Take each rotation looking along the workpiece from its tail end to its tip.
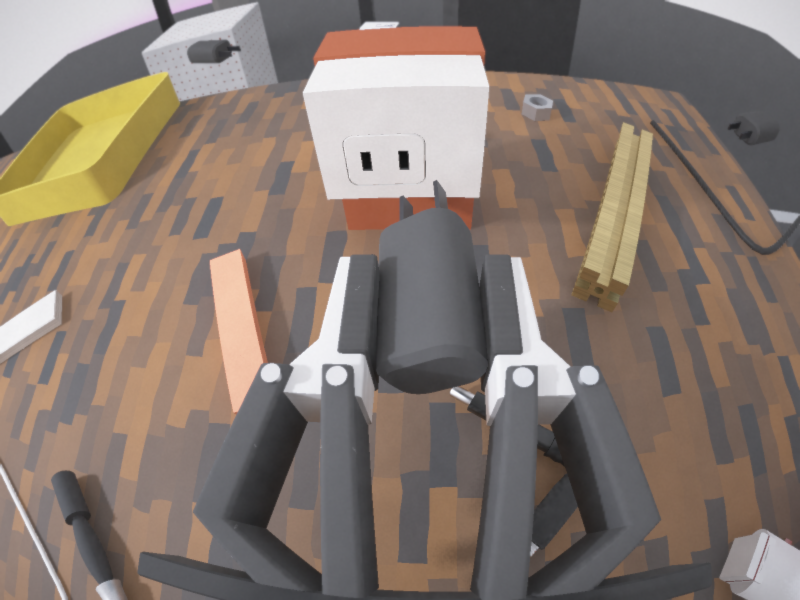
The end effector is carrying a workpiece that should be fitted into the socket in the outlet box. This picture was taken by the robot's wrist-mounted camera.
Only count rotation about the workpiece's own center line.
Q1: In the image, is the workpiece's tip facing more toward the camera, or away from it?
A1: away

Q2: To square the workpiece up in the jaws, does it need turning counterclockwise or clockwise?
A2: clockwise
